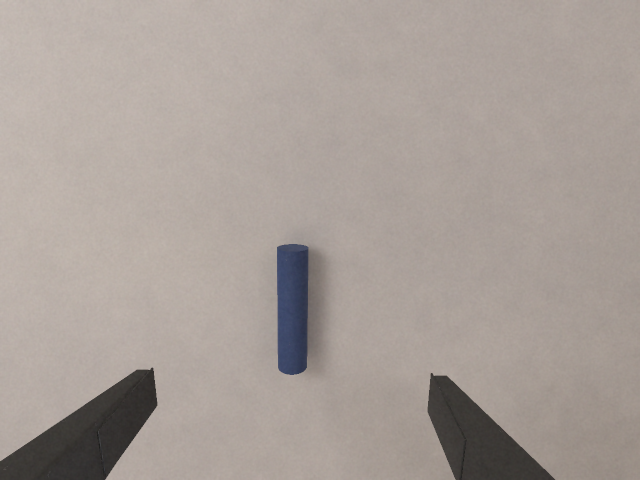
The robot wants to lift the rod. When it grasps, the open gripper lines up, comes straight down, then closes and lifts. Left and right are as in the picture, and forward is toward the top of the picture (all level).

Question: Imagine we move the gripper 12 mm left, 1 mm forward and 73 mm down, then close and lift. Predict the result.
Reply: It's held firmly, and lifts cleanly.
